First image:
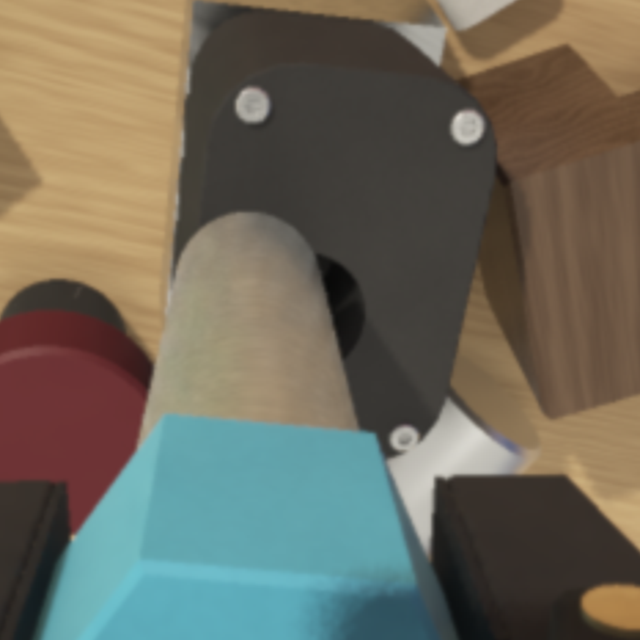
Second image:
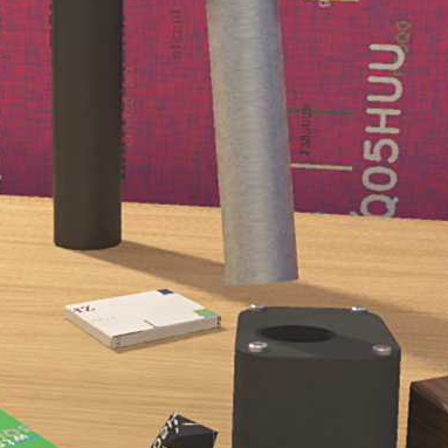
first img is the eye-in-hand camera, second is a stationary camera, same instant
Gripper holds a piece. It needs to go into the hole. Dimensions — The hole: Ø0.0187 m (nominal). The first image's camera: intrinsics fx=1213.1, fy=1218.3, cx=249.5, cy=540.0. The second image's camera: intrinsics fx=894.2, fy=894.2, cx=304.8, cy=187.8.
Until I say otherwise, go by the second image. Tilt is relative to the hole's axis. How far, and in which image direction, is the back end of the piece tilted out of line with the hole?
6° to the left
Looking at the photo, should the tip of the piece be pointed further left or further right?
It should be pointed further left.
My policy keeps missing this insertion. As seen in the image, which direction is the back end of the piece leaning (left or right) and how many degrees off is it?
Left, 6 degrees
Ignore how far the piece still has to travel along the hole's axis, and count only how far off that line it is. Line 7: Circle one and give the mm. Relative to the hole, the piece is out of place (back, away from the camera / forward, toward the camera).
Back, away from the camera, 8 mm
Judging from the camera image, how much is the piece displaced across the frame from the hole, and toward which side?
9 mm toward the left
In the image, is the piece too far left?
Yes
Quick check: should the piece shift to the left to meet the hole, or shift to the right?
It should shift to the right.
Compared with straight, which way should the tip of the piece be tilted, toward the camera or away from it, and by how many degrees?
Away from the camera, 6°
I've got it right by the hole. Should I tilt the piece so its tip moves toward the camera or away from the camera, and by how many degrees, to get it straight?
Tip away from the camera, 6°
